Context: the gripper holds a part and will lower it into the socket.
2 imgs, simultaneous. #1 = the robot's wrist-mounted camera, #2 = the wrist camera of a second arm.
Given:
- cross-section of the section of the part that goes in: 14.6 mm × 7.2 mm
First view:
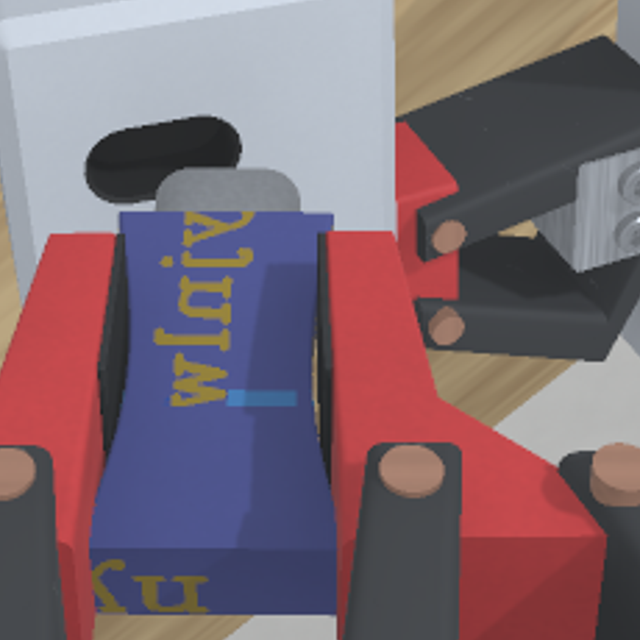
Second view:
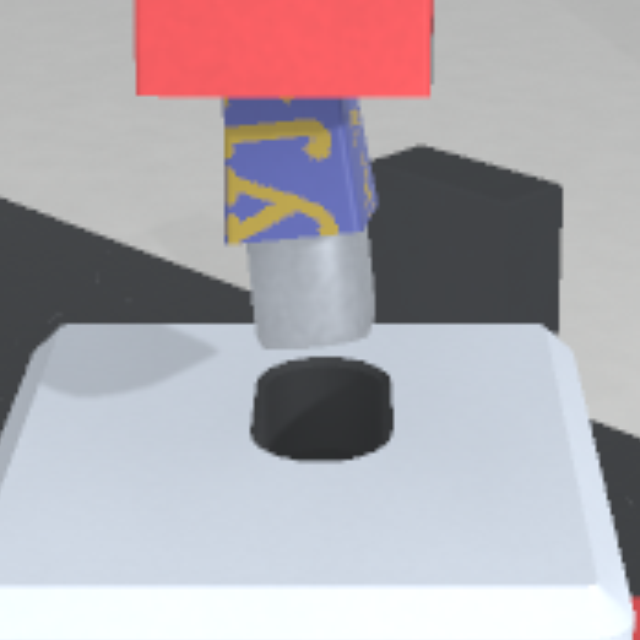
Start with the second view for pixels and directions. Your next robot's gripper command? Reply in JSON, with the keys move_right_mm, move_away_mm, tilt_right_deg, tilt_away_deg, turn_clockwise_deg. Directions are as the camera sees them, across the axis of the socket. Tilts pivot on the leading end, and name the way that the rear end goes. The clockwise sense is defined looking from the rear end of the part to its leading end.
{"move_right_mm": 0.2, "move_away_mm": 5.2, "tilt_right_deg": 5, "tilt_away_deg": -15, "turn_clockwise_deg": -2}
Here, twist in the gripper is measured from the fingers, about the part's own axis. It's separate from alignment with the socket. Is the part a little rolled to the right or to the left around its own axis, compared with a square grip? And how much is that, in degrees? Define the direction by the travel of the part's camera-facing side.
1° left
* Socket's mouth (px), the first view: [163, 160]
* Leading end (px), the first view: [228, 193]
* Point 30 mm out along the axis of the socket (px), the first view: [227, 347]
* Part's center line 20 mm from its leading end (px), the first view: [222, 343]
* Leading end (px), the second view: [318, 331]
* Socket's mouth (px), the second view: [322, 406]
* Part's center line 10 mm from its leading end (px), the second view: [302, 178]
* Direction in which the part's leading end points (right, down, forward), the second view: [0.10, 0.99, 0.09]
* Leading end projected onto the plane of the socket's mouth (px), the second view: [319, 439]
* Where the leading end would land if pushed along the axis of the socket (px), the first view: [212, 152]
